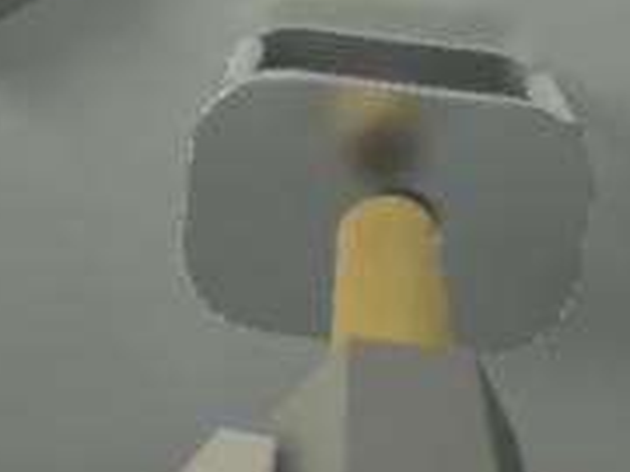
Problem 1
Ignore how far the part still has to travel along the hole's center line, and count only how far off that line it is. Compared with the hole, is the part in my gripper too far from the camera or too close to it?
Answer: It's too close to the camera.
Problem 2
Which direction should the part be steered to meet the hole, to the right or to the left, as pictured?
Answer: It should be steered to the right.
